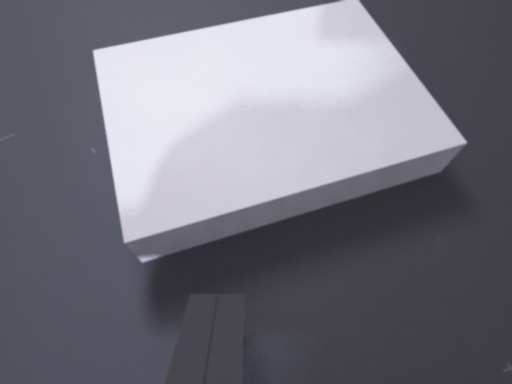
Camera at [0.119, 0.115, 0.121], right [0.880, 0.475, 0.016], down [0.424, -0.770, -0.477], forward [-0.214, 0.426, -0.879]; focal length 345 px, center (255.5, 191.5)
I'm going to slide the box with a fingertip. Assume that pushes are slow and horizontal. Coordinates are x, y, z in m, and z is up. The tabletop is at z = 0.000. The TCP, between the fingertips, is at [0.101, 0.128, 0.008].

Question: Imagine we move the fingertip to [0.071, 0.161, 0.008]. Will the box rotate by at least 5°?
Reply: Yes.
